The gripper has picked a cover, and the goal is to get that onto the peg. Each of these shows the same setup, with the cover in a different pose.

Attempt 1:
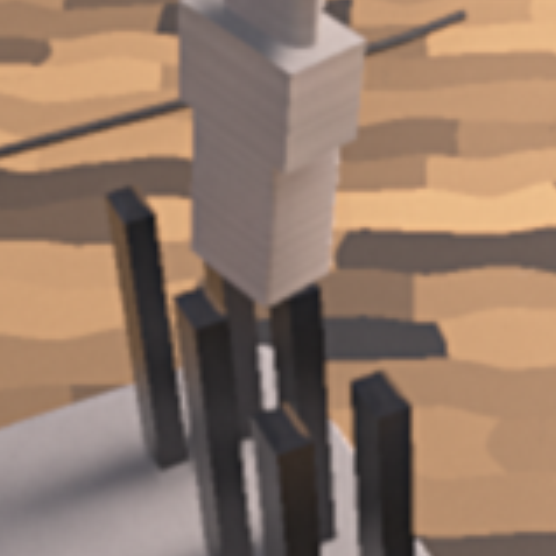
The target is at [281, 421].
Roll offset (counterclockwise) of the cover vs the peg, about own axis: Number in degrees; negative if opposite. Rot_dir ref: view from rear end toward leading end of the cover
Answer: 18
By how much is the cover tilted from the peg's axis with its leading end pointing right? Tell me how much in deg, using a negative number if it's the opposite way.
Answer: -6
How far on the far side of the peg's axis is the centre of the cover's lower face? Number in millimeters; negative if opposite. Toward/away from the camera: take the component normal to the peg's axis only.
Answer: -3
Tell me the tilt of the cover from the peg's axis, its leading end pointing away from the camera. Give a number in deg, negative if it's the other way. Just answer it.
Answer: 3
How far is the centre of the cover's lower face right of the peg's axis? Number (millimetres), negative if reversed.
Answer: -1
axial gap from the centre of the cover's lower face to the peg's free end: 29 mm

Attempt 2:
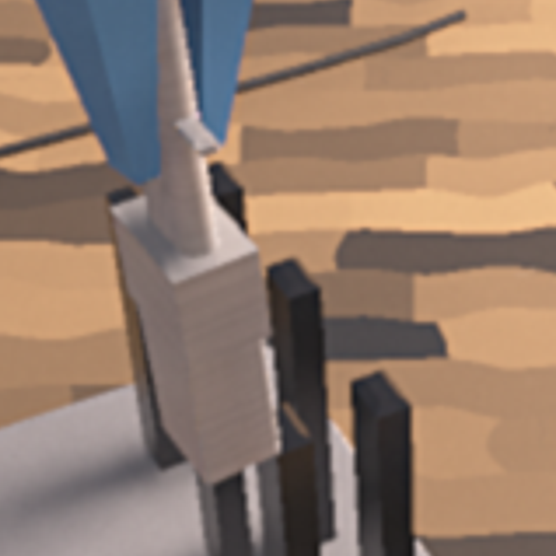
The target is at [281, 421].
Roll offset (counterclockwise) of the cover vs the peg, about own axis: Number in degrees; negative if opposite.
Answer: 4
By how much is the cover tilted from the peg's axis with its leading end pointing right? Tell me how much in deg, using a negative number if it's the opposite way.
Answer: 3
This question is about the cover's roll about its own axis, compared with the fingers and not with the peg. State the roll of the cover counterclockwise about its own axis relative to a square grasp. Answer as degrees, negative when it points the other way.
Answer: -11
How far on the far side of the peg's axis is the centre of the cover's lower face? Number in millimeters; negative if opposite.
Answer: -3
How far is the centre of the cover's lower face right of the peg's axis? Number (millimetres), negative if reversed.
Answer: -8
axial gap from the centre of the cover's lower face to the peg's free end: 1 mm

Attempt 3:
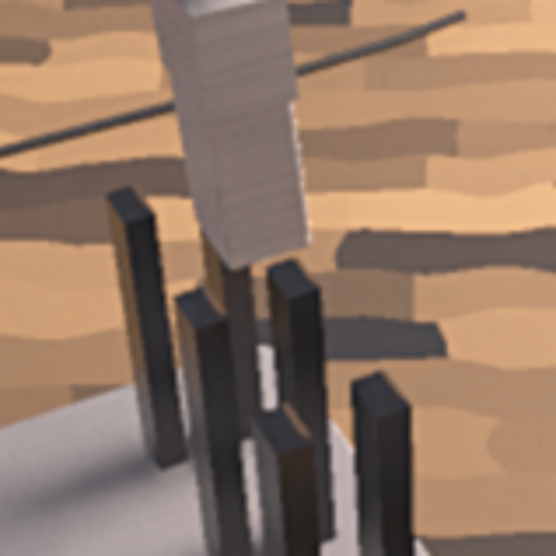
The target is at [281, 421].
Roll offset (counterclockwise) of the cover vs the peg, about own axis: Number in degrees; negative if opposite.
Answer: -2
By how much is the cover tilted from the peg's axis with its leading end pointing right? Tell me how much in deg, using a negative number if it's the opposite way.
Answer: 3
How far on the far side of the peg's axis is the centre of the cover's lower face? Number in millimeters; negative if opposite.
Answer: 3
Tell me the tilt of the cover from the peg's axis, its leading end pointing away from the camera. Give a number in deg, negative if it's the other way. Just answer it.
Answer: -4
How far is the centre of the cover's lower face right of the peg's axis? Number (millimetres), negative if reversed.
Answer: -1
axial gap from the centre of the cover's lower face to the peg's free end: 28 mm
